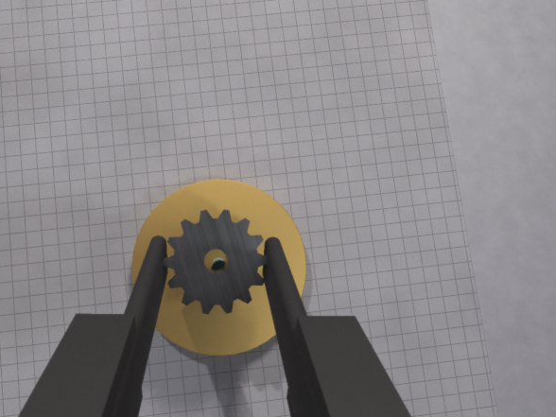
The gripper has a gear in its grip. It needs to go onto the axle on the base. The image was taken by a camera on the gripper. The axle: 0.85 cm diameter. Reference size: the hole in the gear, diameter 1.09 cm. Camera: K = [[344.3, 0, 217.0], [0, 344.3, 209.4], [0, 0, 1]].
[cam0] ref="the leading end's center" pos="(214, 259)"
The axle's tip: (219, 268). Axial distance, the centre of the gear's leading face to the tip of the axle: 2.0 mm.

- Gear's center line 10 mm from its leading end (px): (215, 260)
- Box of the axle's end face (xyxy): [211, 260, 228, 277]
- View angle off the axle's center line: 5 degrees
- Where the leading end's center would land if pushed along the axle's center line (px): (214, 258)
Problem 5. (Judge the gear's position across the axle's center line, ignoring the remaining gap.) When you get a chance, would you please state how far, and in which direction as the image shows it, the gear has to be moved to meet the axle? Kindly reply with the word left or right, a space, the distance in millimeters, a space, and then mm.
right 2.5 mm
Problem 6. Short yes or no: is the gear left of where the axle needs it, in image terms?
Yes
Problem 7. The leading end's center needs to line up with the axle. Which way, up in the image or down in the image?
Down
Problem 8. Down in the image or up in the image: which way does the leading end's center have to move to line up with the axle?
Down
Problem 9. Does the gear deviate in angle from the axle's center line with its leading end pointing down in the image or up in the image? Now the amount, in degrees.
Up, 1 degree
